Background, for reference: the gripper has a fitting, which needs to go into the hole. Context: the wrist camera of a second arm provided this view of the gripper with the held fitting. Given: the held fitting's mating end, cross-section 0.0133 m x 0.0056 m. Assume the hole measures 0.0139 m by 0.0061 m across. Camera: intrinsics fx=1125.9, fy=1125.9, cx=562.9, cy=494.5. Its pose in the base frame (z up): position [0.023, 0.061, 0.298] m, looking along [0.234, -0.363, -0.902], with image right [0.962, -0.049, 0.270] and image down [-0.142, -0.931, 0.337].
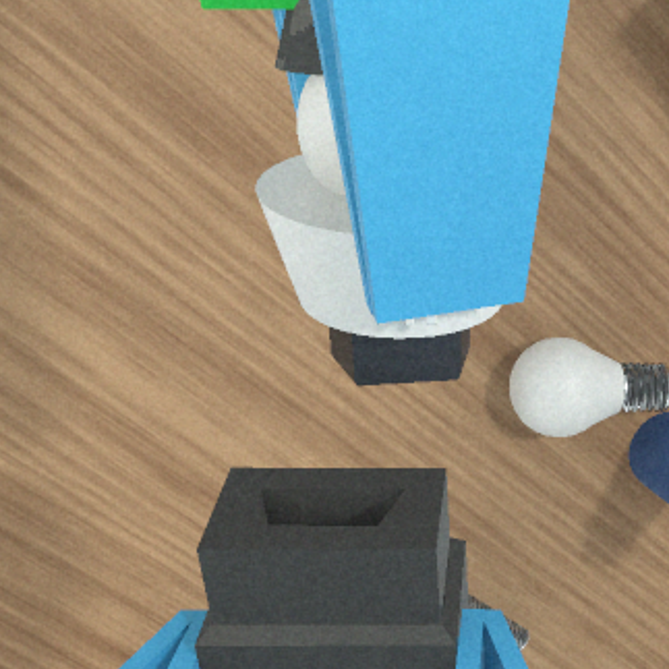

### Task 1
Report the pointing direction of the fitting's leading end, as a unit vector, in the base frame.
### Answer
[-0.04, -0.97, -0.25]
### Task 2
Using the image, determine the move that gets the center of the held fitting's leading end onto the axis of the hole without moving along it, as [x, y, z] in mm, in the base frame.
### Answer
[-8.7, -1.2, 4.8]
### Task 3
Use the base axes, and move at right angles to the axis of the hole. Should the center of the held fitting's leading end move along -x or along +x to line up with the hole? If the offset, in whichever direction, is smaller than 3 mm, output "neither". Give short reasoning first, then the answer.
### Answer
Move right ≈ -8.3 mm, along [1.00, -0.02, 0.08]
Move to the far side ≈ -5.7 mm, along [0.08, 0.23, -0.97]
x: -8.3 × 1.0 + -5.7 × 0.08 = -8.8 mm
Answer: -x
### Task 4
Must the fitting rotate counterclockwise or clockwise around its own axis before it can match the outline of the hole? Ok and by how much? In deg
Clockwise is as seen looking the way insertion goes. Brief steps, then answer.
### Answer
Across its leading end, its midline runs from (338, 373) to (469, 365)
Matched to the hole, that would run from (339, 366) to (470, 371)
So it's rolled about 12° counterclockwise
Answer: clockwise, 12°
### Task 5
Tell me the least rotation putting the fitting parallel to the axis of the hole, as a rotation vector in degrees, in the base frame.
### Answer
[-1, -1, 2]
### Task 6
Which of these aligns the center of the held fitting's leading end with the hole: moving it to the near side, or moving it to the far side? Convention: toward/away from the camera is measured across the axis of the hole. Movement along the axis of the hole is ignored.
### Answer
near side
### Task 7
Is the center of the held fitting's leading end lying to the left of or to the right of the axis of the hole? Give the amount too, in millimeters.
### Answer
right, 8.3 mm
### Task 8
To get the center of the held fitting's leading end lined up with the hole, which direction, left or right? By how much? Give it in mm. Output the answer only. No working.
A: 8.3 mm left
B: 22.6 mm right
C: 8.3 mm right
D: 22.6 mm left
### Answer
A
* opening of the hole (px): (328, 506)
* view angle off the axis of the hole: 56°
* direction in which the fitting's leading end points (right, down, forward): [-0.06, 0.82, 0.56]
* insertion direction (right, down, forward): [-0.01, 0.83, 0.56]
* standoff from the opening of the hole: 10.8 mm
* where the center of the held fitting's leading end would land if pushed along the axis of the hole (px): (411, 466)
